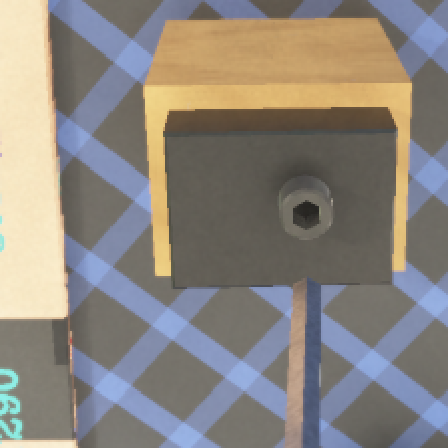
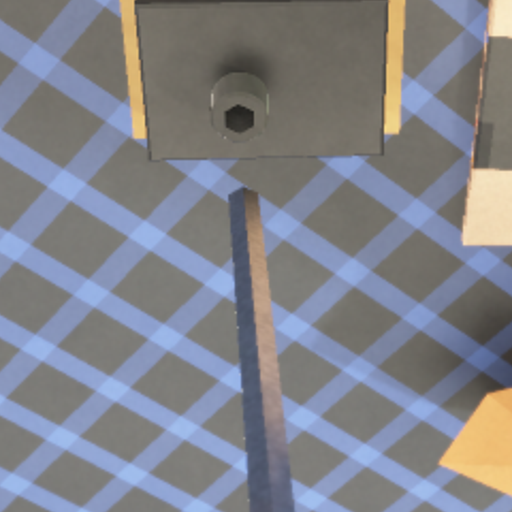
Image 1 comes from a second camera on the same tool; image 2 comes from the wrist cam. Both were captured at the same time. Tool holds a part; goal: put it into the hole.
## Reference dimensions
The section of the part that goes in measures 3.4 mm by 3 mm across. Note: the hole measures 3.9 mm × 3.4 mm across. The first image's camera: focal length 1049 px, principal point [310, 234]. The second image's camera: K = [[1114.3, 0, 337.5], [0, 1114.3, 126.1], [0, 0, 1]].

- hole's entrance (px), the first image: [307, 215]
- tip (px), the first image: [307, 290]
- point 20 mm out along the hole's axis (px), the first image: [317, 288]
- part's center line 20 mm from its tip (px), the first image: [304, 404]
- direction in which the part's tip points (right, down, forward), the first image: [0.01, -0.46, 0.89]
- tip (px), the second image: [243, 200]
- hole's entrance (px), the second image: [239, 119]
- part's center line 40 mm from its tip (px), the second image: [270, 499]
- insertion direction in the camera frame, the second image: [-0.05, -0.52, 0.85]
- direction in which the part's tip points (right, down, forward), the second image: [-0.12, -0.45, 0.88]
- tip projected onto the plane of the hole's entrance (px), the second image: [246, 109]
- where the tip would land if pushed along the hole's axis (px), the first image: [299, 225]
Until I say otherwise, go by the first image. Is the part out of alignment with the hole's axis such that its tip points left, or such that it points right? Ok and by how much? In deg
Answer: right, 4°
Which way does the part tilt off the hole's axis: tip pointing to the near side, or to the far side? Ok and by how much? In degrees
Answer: near side, 4°
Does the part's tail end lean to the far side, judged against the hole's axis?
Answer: yes
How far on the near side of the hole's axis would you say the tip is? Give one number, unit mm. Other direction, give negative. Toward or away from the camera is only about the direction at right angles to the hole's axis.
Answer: -1
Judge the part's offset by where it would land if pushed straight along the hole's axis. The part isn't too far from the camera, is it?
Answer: Yes, it is.
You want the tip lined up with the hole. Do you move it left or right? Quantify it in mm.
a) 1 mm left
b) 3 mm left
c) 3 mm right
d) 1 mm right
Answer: d
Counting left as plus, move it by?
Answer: -1 mm
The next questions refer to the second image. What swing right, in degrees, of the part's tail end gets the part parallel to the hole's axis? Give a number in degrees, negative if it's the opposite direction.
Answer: -4
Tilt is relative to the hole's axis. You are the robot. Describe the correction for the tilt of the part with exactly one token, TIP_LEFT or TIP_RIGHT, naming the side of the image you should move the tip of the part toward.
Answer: TIP_RIGHT
